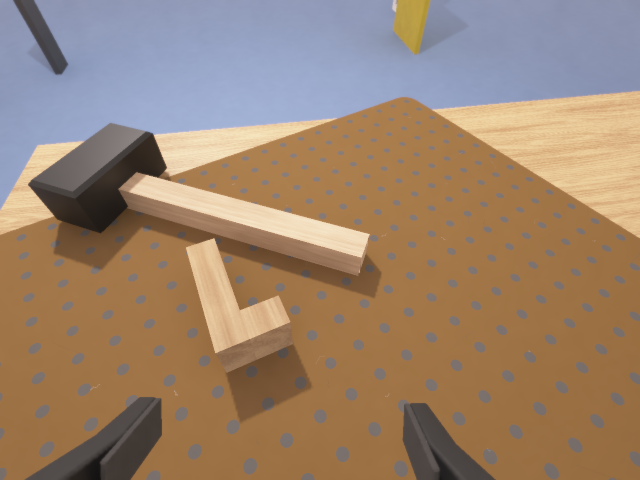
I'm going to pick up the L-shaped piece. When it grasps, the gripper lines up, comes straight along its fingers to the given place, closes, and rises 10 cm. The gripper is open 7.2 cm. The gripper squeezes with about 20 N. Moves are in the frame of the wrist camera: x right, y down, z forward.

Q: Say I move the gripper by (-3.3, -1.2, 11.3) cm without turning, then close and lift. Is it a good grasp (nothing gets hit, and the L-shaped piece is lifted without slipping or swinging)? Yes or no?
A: Yes
